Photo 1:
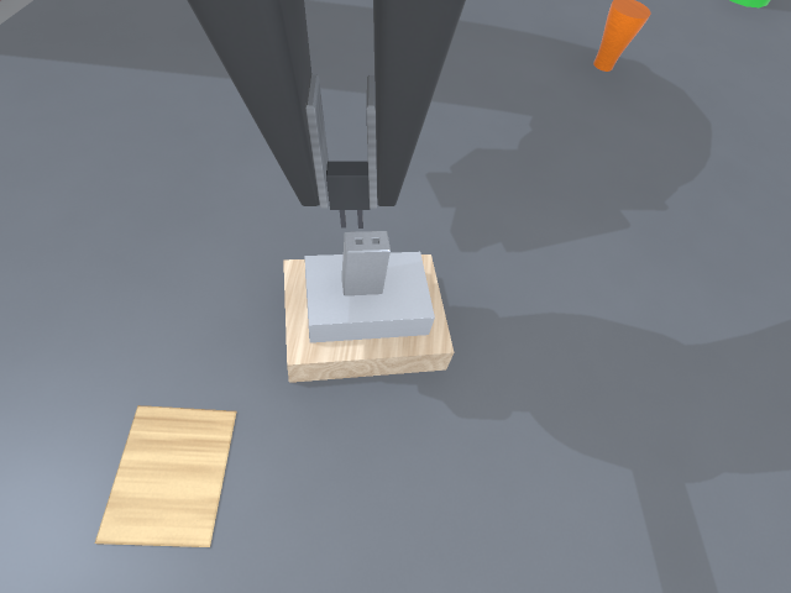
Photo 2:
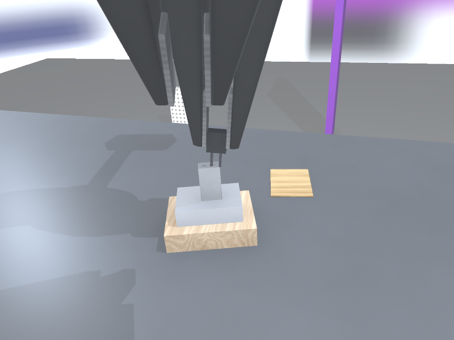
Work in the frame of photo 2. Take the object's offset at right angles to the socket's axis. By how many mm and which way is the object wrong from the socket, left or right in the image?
4.1 mm right
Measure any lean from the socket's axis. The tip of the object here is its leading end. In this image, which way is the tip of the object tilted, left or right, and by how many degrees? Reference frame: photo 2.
Left, 6 degrees
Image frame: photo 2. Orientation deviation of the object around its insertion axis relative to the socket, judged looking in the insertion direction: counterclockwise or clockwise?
clockwise
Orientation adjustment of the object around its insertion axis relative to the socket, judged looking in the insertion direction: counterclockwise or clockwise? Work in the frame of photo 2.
counterclockwise
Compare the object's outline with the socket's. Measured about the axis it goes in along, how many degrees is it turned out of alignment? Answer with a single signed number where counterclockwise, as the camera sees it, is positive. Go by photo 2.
-8 degrees
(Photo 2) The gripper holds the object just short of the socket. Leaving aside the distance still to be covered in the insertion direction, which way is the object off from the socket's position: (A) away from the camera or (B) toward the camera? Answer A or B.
B
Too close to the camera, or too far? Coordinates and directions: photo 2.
Too close.
